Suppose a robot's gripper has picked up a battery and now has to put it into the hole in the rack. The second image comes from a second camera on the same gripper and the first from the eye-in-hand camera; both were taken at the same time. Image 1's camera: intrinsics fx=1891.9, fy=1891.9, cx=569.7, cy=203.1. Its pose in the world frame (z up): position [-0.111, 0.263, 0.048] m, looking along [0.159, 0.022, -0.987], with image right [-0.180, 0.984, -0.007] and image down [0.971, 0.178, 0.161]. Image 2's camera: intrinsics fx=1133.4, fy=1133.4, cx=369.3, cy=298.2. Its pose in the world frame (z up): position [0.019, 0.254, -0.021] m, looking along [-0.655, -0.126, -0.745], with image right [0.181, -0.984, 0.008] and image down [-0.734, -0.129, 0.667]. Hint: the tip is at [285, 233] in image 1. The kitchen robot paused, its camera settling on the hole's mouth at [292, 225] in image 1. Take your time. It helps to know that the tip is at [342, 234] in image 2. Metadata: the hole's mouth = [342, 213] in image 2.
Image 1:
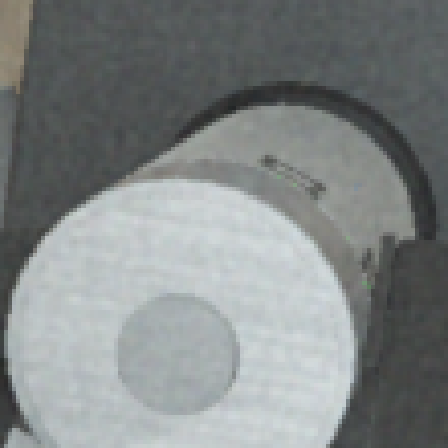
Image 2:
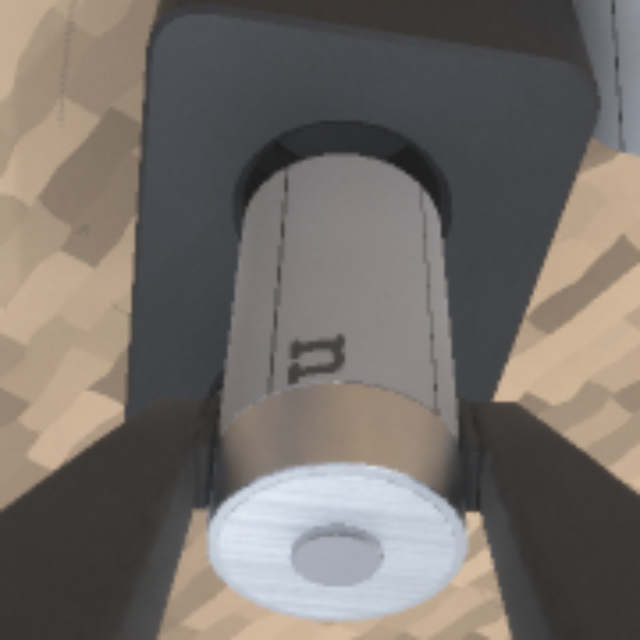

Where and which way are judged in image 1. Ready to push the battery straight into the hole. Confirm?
Yes. It's lined up and straight, so push it straight in.
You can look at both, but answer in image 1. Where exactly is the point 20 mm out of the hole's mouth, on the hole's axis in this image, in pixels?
[259, 263]
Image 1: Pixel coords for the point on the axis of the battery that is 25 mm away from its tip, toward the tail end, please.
[240, 284]
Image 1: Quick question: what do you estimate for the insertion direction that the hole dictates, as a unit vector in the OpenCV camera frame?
[0.01, -0.16, 0.99]
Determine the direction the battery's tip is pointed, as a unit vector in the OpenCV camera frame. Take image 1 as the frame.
[0.01, -0.16, 0.99]
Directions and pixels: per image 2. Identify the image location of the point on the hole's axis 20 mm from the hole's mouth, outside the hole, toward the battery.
[340, 314]
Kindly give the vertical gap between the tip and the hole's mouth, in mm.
4.5 mm
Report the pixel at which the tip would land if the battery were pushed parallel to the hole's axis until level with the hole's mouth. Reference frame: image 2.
[342, 213]
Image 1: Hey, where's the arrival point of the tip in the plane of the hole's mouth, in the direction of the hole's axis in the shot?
[292, 225]
